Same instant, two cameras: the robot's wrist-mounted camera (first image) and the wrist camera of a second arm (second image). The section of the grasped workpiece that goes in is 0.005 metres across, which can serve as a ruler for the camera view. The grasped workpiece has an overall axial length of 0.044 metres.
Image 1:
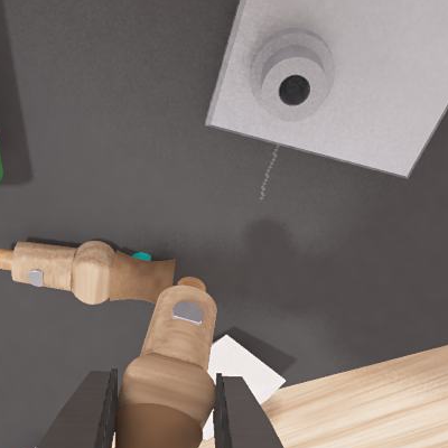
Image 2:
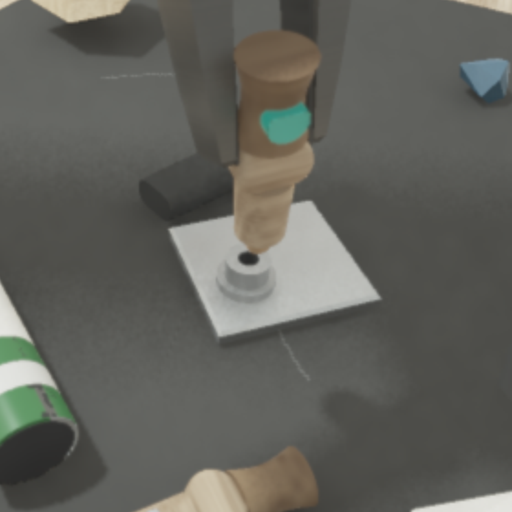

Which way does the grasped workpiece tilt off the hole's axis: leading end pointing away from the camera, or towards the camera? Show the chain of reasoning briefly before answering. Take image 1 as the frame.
Leading end at (191, 286)
30 mm back along its center line: (156, 436)
If it were straight, that would be at (179, 429)
The difference has a component of 9.0 px away from the camera
At about 4.37 px/mm, that's 9.0 / 4.37 = 2.1 mm
Its back end leans asin(2.1 / 30) = 4° that way, so its leading end points towards the camera
Final answer: Towards

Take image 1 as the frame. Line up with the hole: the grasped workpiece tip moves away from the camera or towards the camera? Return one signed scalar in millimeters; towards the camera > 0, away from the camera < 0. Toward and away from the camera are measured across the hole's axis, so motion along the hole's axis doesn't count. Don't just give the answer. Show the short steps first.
Image 1: leading end at (191, 286), hole at (294, 90)
Image 2: leading end at (258, 244), hole at (248, 258)
Let g be the gap along the axis, d the offset away from image 1's camera, and s the offset to the right in image 1
s ≈ -18.4 mm
In image 1 it looks 27.0 mm out along the axis: 0.4 g + 0.9 d + 0.18 s = 27.0
In image 2 it looks 2.9 mm out along the axis: 0.73 g - 0.49 d + 0.49 s = 2.9
Solving: g = 30.0 mm, d = 20.4 mm
Final answer: +20.4

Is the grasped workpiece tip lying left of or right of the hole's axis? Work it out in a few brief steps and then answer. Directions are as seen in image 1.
Leading end at (191, 286), hole at (294, 90)
Gap along the axis ≈ 30.1 mm
Pushed straight in, it lands at (199, 192)
Its miss has a component of 95.4 px left
Scale that way ≈ 5.18 px/mm
Offset = 95.4 / 5.18 = 18.4 mm
Final answer: Left

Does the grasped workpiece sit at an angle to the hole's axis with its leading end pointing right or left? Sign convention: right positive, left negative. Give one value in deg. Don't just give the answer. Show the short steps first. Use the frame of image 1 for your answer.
Leading end at (191, 286)
30 mm back along its center line: (156, 436)
If it were straight, that would be at (179, 429)
The difference has a component of 24.0 px left
At about 7.19 px/mm, that's 24.0 / 7.19 = 3.3 mm
Its back end leans asin(3.3 / 30) = 6° that way, so its leading end points right
Final answer: +6
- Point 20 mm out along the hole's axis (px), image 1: (302, 143)
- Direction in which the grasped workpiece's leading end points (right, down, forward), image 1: [0.16, -0.75, 0.64]
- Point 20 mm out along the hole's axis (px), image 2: (256, 197)
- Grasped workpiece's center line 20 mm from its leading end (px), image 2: (265, 171)
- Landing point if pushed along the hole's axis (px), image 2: (244, 340)

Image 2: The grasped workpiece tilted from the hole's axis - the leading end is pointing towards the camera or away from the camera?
Away
